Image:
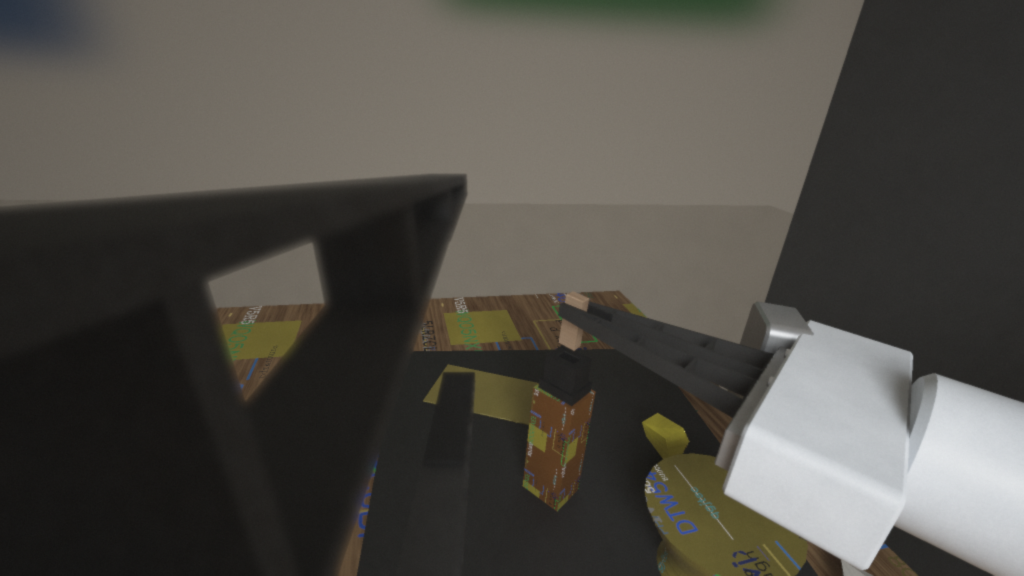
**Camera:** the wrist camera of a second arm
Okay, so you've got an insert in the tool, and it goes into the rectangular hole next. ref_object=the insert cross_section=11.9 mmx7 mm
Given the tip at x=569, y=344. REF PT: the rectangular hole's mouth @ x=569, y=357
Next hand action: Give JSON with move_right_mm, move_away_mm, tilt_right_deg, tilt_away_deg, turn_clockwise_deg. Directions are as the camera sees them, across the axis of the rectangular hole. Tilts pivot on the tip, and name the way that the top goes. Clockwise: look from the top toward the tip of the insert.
{"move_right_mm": 0.9, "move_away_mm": 5.1, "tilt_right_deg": -1, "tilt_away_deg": 4, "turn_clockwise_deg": 1}
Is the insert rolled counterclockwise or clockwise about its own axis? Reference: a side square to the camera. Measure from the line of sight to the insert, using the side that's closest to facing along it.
clockwise
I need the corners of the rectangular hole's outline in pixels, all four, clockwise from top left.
x=558, y=355, x=564, y=351, x=580, y=358, x=573, y=363
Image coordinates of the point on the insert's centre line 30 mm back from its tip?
x=576, y=304
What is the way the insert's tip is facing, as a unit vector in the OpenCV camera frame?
[-0.08, 0.87, 0.48]
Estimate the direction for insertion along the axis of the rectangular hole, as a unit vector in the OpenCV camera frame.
[-0.07, 0.91, 0.41]
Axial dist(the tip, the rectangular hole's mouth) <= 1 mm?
no
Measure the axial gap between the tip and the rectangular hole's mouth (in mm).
12 mm
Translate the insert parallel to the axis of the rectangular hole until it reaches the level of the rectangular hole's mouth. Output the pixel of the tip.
x=567, y=361
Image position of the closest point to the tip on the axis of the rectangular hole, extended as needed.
x=571, y=341
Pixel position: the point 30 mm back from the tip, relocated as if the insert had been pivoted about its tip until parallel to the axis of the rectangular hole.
x=575, y=302
